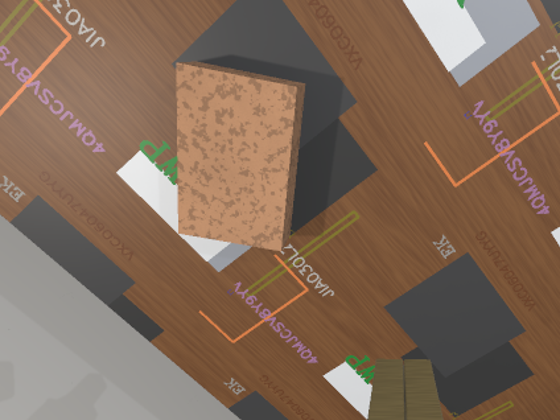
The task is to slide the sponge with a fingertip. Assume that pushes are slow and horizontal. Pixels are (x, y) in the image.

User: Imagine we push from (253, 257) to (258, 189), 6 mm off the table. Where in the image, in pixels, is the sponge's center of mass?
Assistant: (240, 160)

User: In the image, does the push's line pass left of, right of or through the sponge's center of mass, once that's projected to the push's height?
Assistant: Right of it

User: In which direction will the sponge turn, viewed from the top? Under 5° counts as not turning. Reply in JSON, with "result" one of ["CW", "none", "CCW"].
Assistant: {"result": "CCW"}
